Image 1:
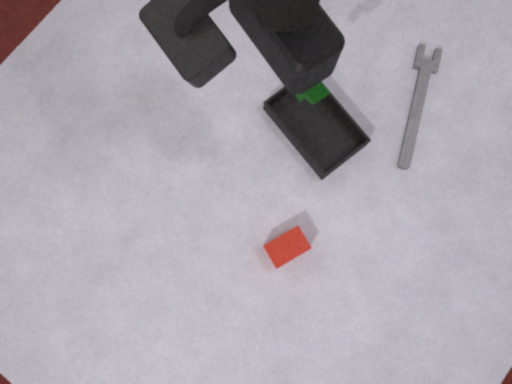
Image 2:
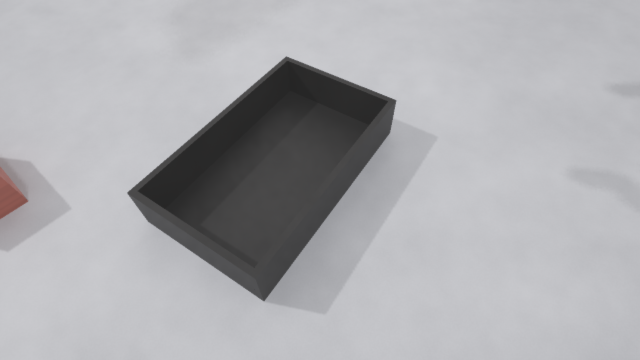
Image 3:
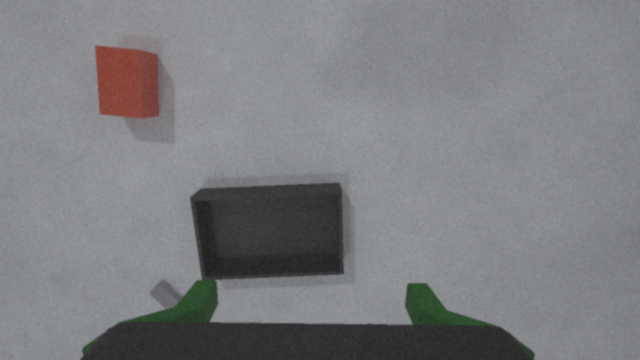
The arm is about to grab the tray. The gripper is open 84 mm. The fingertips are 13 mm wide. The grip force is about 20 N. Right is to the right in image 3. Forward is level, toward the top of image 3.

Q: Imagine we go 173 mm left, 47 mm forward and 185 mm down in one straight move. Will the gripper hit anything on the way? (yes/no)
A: no
